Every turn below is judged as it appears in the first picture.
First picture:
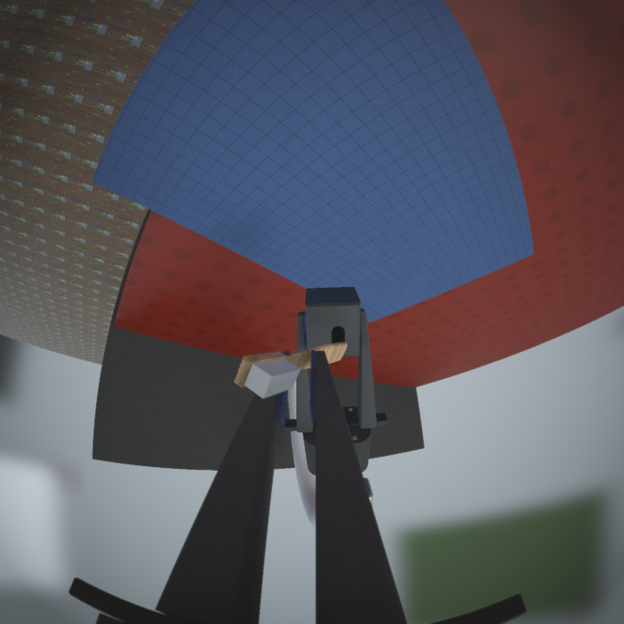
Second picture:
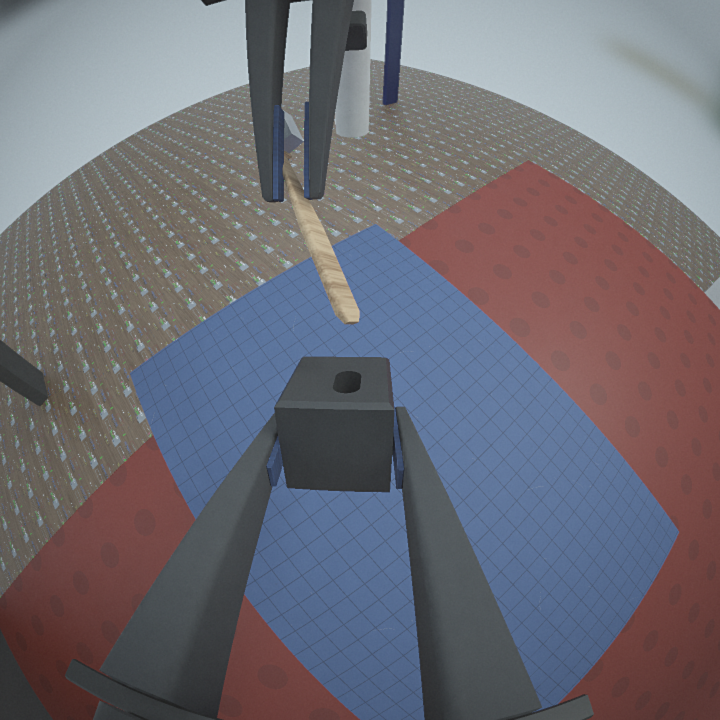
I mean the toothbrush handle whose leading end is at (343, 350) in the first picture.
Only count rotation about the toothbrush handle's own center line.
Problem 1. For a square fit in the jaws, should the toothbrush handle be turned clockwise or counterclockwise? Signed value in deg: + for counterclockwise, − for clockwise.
28

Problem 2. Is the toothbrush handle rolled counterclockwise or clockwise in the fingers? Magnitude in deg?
clockwise, 28°
